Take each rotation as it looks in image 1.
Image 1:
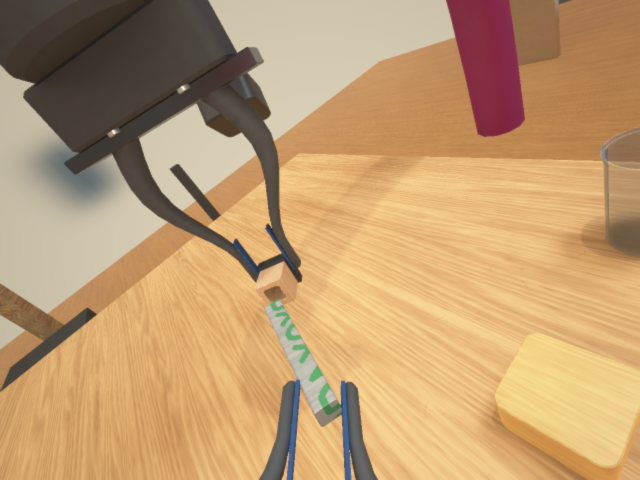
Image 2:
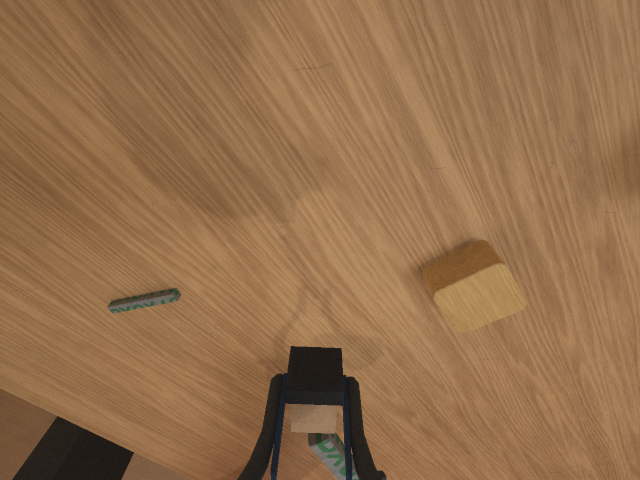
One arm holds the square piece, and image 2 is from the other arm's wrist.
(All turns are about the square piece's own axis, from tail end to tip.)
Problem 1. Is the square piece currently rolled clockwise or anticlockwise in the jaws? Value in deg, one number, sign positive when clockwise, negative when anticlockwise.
-22
